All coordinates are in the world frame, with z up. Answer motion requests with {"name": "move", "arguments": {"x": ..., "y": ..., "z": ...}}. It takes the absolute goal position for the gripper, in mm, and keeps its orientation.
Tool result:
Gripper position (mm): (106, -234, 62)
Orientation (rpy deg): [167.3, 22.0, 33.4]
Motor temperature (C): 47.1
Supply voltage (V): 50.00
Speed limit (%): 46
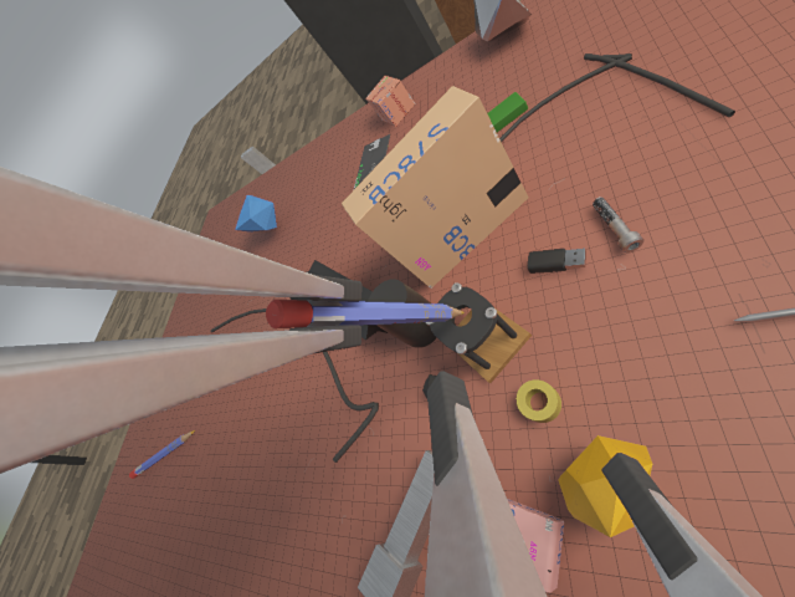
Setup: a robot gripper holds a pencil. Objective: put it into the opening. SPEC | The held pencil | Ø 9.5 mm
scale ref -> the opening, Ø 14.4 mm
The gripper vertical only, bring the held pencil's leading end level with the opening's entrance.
{"name": "move", "arguments": {"x": 106, "y": -234, "z": 60}}
